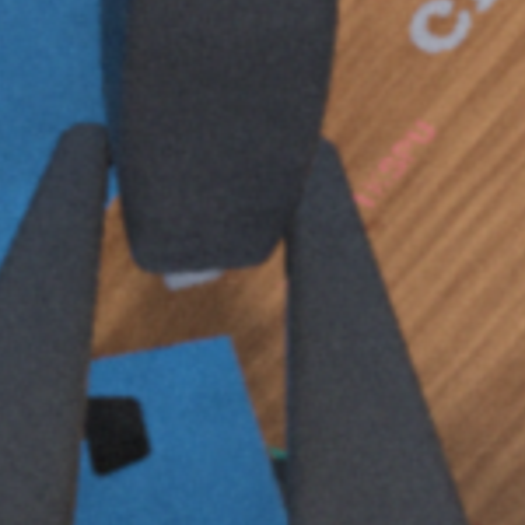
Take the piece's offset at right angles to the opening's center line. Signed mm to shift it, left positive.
7.6 mm
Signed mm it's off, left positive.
-7.6 mm
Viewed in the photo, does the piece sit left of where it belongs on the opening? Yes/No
No
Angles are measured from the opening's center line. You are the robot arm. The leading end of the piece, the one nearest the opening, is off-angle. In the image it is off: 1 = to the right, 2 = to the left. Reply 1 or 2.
2
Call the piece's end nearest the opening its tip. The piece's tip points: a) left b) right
a
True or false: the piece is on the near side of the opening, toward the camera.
False
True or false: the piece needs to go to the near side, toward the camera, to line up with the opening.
True
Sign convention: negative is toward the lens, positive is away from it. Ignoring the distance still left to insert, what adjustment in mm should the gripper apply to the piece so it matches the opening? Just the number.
-2.3
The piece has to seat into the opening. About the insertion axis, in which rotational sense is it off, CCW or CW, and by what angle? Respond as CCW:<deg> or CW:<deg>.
CW:5
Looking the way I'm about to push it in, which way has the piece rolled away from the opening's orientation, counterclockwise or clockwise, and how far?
Clockwise, 5°.
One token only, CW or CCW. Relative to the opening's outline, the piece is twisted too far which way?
CW
